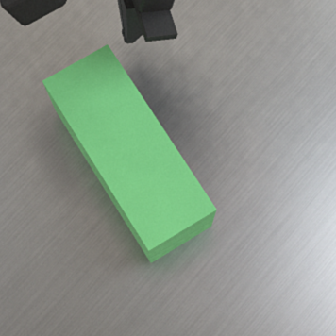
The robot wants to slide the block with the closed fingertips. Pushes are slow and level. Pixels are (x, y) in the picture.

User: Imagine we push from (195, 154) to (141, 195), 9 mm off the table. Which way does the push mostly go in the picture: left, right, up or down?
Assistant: left

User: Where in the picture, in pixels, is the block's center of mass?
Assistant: (129, 156)

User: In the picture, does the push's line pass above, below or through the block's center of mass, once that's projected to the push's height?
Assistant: Below it

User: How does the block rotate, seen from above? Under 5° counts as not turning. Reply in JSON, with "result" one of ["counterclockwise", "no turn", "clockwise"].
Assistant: {"result": "clockwise"}
